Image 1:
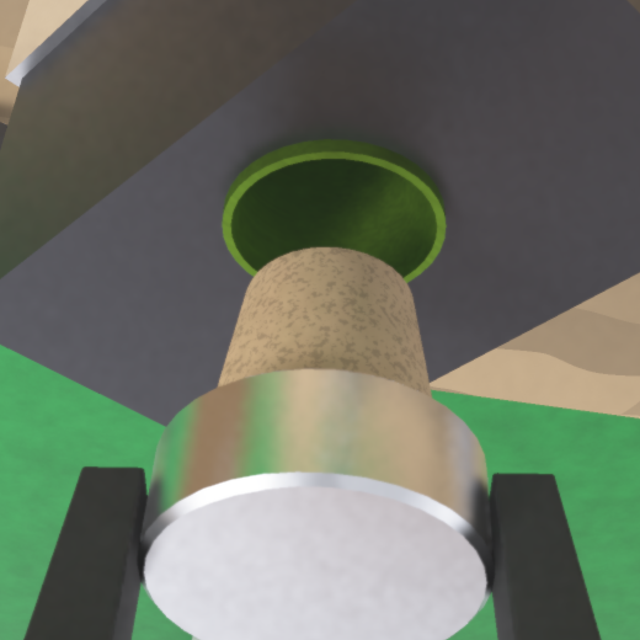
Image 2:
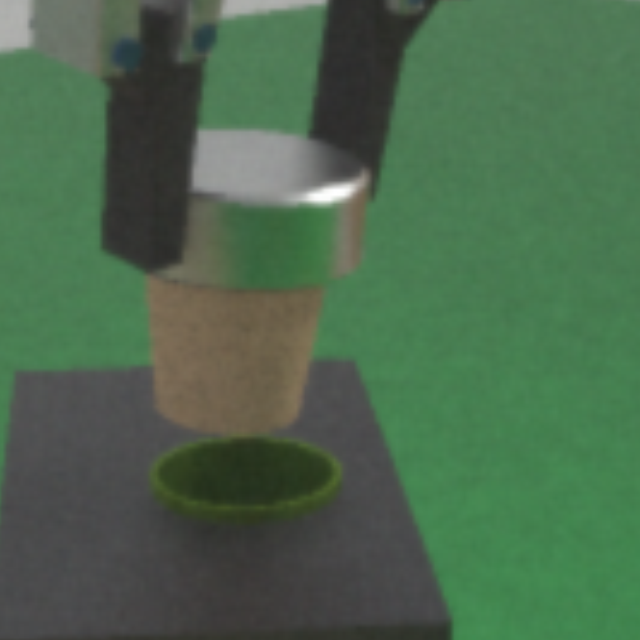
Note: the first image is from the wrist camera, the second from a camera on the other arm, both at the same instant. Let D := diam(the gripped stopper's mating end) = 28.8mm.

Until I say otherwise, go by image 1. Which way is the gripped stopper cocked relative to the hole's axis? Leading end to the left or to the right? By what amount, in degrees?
right, 1°
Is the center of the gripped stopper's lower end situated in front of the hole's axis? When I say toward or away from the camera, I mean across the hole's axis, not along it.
no
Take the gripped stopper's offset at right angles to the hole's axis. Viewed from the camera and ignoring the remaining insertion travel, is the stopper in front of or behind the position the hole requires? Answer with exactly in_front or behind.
behind
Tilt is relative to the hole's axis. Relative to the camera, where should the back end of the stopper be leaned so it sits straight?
Away from the camera
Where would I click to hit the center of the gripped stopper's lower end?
(329, 307)
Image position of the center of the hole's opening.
(334, 231)
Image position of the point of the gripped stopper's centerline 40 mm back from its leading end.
(316, 568)
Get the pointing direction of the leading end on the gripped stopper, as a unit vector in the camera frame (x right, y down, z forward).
[0.03, -0.65, 0.76]
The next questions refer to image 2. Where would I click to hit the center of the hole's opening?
(245, 471)
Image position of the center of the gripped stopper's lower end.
(227, 405)
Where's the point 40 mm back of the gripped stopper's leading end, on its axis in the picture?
(241, 173)
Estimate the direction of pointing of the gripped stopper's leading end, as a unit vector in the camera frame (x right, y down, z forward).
[0.00, 0.92, 0.38]
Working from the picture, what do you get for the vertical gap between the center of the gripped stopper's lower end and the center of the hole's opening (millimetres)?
10.4 mm
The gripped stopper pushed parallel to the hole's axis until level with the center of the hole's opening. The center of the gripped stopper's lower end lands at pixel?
(228, 463)
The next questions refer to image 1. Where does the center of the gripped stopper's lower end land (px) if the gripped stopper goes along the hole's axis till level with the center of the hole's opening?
(330, 251)
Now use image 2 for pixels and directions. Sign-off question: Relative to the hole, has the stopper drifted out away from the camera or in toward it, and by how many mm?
Out away from the camera, 3.3 mm
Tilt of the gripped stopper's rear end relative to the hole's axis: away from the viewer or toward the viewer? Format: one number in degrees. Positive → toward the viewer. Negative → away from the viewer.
+2
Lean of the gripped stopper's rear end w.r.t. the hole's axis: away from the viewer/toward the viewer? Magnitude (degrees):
toward, 2°
